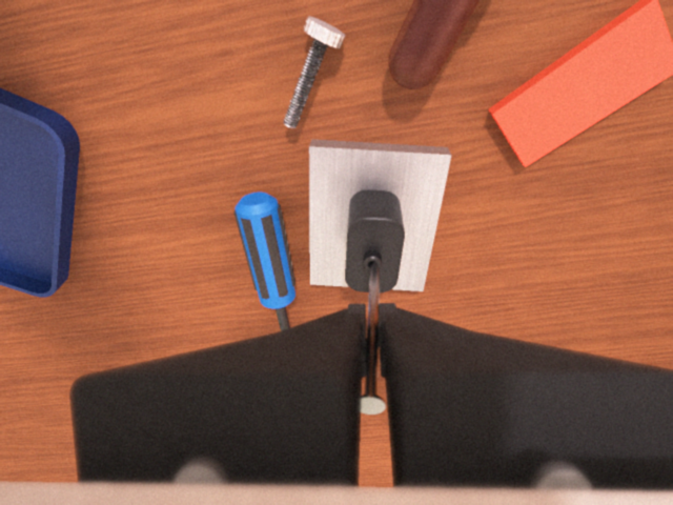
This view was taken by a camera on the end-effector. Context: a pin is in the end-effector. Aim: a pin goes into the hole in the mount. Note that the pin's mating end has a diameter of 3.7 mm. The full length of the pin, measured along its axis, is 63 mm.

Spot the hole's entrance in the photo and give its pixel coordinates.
x=372, y=264
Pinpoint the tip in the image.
x=375, y=260
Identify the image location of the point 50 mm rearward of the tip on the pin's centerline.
x=371, y=365
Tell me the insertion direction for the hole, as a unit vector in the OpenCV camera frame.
[0.04, -0.58, 0.82]
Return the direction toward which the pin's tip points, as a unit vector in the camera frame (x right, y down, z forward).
[0.08, -0.61, 0.79]
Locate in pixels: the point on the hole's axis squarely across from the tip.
x=372, y=266
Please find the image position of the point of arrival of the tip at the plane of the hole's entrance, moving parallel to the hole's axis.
x=375, y=258
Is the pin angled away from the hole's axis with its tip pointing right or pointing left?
Right
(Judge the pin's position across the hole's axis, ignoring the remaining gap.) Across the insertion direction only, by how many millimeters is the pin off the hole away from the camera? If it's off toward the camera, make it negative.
-3.0 mm
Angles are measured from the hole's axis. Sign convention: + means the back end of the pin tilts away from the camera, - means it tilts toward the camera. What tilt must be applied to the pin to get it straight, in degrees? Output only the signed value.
-2.2
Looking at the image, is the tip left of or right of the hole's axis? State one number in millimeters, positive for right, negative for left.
1.1
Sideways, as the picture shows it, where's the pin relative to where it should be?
Too far right
